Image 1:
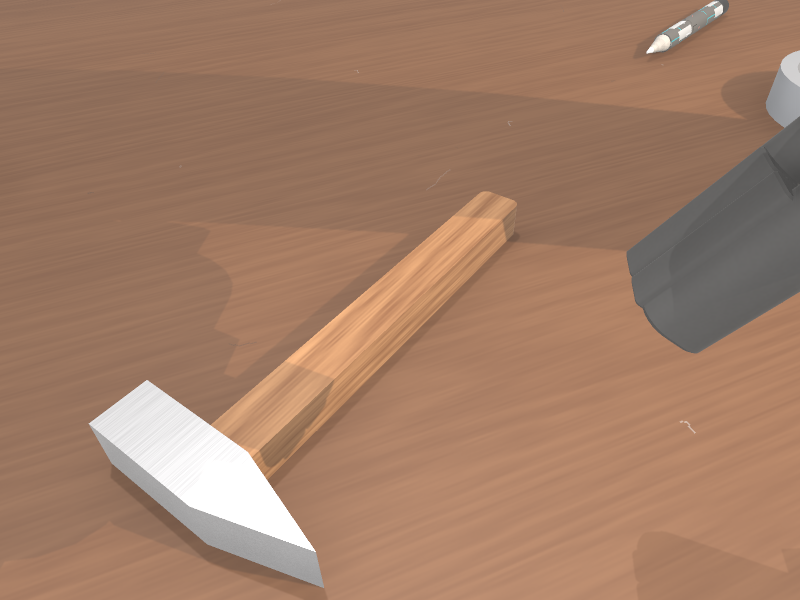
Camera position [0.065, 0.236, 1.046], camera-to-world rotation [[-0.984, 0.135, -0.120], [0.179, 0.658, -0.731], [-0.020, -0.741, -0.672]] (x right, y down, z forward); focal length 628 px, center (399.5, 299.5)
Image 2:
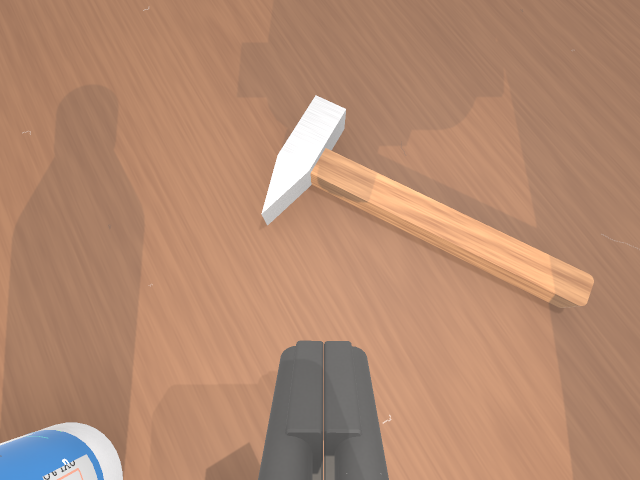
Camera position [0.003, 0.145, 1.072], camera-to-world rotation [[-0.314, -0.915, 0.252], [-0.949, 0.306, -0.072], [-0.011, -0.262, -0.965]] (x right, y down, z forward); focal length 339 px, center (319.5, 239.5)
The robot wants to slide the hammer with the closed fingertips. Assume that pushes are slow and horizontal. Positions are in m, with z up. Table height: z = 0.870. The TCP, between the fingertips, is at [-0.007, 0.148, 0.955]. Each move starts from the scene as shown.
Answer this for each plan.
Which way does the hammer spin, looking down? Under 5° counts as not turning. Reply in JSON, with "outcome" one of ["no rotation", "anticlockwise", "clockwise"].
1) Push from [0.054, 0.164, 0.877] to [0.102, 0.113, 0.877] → {"outcome": "no rotation"}
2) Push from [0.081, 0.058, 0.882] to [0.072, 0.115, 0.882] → {"outcome": "clockwise"}
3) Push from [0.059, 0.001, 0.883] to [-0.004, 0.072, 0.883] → {"outcome": "clockwise"}
